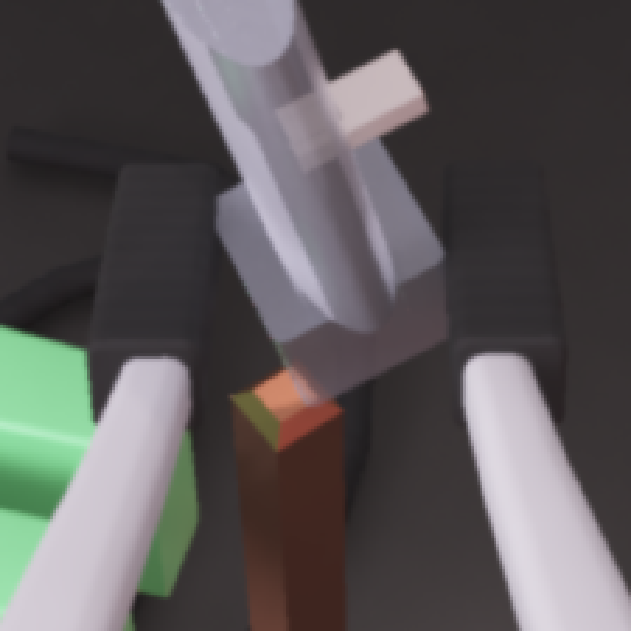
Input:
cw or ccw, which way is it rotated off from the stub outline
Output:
cw
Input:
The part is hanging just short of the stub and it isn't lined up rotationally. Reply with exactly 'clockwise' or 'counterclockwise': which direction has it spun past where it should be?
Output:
clockwise
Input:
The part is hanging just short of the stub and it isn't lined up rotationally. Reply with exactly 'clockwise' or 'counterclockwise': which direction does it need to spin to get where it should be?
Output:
counterclockwise
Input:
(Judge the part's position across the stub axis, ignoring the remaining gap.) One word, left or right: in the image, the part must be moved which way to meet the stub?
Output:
left
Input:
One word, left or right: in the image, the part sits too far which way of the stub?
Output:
right
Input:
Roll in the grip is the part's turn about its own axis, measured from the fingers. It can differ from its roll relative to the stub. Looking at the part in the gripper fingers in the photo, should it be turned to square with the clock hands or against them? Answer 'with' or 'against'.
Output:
with
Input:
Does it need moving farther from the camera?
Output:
Yes.
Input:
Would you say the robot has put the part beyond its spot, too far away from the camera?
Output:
No
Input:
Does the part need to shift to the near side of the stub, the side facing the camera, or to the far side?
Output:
far
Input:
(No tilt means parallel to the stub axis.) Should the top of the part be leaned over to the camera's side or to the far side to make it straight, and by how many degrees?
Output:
To the far side, 8 degrees.
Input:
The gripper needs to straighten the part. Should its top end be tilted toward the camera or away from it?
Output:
away
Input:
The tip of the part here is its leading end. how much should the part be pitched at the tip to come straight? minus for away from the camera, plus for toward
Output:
+8°
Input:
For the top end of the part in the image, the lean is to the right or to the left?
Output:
left
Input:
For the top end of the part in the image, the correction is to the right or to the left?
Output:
right
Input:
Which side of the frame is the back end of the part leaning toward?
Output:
Left
